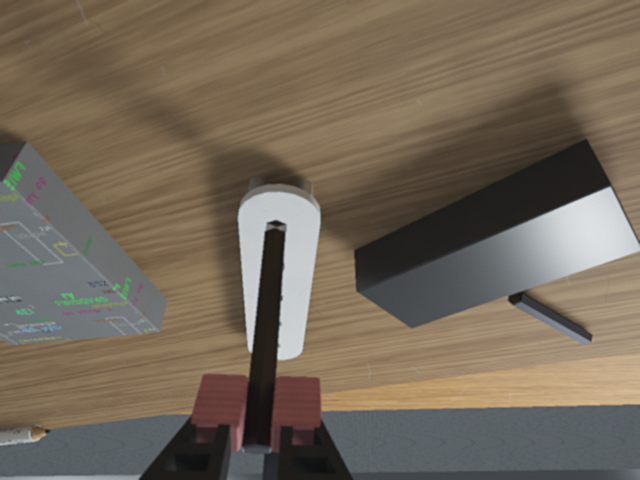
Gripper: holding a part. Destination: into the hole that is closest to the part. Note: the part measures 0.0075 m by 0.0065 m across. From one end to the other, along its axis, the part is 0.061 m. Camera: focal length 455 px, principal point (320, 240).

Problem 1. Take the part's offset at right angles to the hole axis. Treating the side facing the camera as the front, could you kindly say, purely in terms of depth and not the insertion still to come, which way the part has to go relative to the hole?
Toward the back
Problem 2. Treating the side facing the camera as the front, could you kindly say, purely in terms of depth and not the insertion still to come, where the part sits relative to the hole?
In front of it
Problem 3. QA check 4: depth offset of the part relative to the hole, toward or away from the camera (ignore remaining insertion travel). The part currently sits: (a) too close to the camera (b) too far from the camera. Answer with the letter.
a
